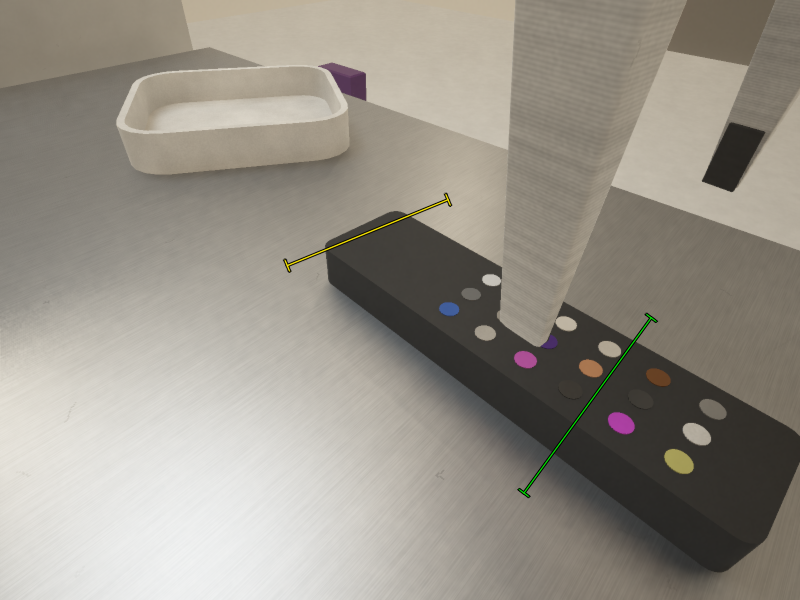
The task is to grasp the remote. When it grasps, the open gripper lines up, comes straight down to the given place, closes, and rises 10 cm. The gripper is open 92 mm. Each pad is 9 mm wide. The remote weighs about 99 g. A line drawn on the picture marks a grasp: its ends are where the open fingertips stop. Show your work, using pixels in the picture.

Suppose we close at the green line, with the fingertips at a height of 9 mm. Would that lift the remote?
Open fingertips: (523, 493) and (651, 317)
Way in: clear.
The fingers overlap it by 8 mm from their tips.
Width at the pads: 43 mm
Once gripped, the pads press on it head-on.
Weight: about 99 g
Center of mass: (511, 340), 32 mm horizontally from the middle of where it's gripped
The pads can hold that.
Answer: Yes
